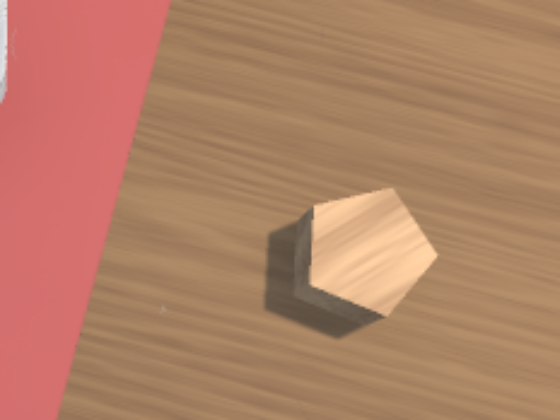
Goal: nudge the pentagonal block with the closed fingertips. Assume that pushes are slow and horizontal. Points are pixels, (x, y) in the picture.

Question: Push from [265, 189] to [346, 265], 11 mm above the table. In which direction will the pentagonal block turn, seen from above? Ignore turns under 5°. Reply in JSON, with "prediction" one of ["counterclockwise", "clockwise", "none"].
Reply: {"prediction": "counterclockwise"}
